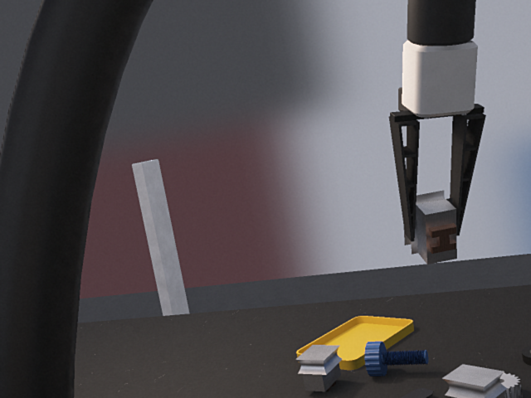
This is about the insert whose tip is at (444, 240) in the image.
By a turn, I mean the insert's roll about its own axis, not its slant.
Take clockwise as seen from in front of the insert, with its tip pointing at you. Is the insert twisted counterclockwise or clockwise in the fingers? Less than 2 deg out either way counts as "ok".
counterclockwise
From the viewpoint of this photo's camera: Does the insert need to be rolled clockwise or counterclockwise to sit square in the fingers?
clockwise
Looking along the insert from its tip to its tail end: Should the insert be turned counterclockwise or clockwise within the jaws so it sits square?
clockwise
